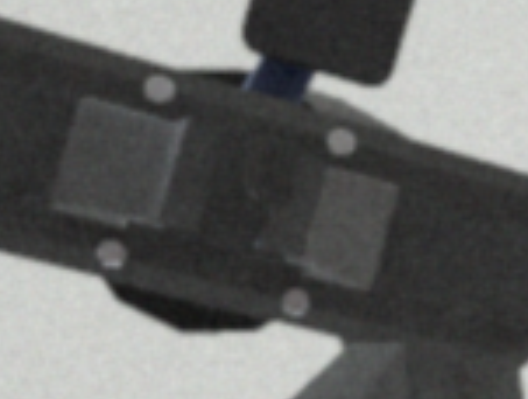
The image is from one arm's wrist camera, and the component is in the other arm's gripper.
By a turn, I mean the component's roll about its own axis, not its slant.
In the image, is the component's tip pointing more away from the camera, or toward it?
Toward
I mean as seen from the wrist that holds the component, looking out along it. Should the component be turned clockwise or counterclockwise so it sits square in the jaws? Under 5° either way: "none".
Counterclockwise
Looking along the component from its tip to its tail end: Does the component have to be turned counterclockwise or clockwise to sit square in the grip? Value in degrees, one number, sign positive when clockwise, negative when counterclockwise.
19
